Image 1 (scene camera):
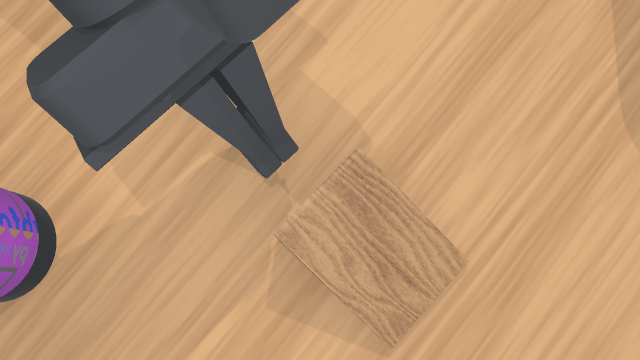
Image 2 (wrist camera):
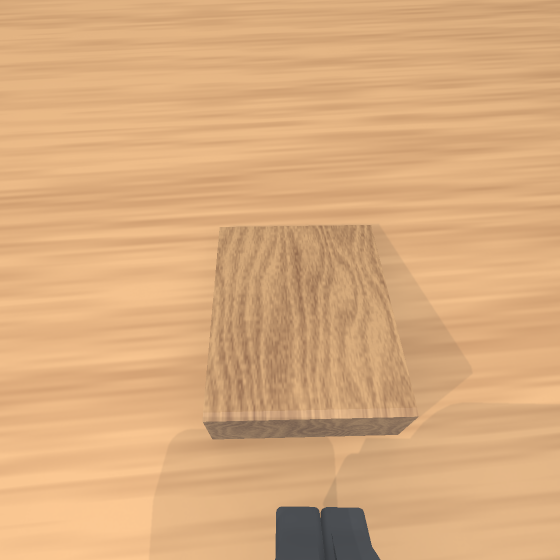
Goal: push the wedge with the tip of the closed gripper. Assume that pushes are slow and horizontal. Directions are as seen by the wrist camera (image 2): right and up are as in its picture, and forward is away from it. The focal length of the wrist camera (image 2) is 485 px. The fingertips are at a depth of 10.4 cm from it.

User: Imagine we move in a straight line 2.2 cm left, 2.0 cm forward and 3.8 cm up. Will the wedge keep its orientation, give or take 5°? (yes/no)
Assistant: no
